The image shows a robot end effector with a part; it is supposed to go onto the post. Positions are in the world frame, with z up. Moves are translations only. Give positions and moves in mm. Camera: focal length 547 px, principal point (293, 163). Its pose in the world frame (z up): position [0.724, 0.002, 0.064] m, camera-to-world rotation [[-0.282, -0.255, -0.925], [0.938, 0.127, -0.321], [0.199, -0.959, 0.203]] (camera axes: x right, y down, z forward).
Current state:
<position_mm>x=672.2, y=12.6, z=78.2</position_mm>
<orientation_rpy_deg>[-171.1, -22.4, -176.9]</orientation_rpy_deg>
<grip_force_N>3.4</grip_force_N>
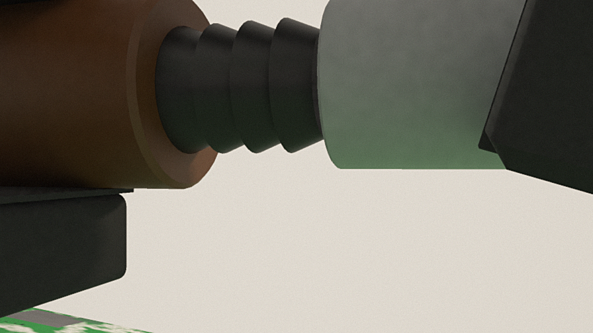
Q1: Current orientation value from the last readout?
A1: [-171.1, -22.4, -176.9]
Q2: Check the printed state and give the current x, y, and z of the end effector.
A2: x=672.2, y=12.6, z=78.2
